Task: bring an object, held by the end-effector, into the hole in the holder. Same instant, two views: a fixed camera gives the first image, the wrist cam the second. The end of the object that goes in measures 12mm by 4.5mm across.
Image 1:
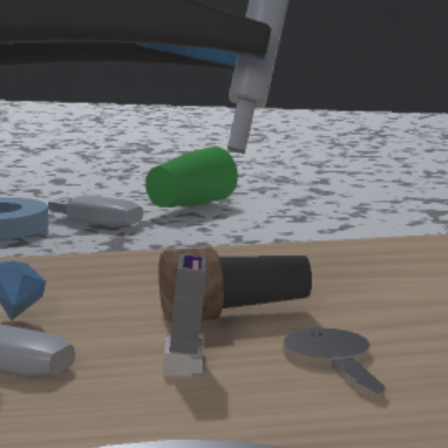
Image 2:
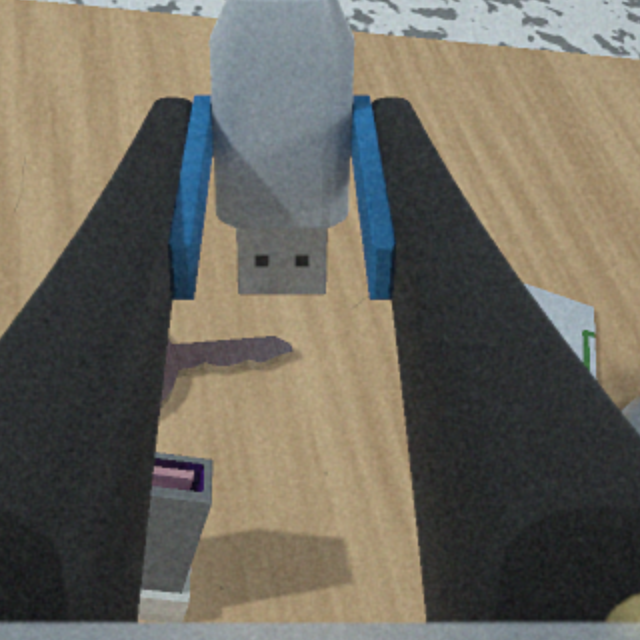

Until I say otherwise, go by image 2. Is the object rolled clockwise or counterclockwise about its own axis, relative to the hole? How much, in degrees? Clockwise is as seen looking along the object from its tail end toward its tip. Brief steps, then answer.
Across its tip, its midline runs from (238, 285) to (325, 285)
Matched to the hole, that would run from (238, 287) to (325, 284)
So it's rolled about 3° clockwise
Final answer: 3° clockwise
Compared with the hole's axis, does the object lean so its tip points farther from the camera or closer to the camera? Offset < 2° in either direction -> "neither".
closer
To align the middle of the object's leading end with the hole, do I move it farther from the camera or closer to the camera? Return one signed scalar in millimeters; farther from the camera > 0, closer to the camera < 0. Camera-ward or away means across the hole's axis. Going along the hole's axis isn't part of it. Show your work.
Image 2: tip at (281, 285), hole at (162, 472)
Image 1: tip at (236, 150), hole at (192, 262)
Let g be the gap along the axis, d the offset away from image 2's camera, and s the offset to the right in image 2
s ≈ 8.3 mm
In image 2 it looks 27.5 mm out along the axis: 0.62 g + 0.79 d - 0.03 s = 27.5
In image 1 it looks 28.4 mm out along the axis: 0.96 g - 0.06 d - 0.27 s = 28.4
Solving: g = 32.5 mm, d = 9.6 mm
Final answer: -9.6
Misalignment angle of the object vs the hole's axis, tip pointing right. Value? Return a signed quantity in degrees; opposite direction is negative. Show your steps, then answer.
Tip at (281, 285)
30 mm back along its center line: (281, 87)
If it were straight, that would be at (342, 105)
The difference has a component of 62.7 px left
At about 8.16 px/mm, that's 62.7 / 8.16 = 7.7 mm
Its tail end leans asin(7.7 / 30) = 15° that way, so its tip points right
Final answer: +15
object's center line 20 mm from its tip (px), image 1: (254, 69)
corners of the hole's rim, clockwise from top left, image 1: (184, 254), (202, 256), (201, 269), (182, 267)
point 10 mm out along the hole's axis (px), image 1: (196, 225)
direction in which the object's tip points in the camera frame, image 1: [-0.21, 0.97, 0.15]
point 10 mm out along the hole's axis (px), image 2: (174, 428)
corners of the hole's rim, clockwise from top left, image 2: (121, 453), (204, 464), (203, 492), (117, 482)
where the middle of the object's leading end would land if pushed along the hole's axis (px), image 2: (230, 438)
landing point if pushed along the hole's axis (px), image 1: (221, 276)
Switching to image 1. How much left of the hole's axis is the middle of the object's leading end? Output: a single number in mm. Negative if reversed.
-8.0
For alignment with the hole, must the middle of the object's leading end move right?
no
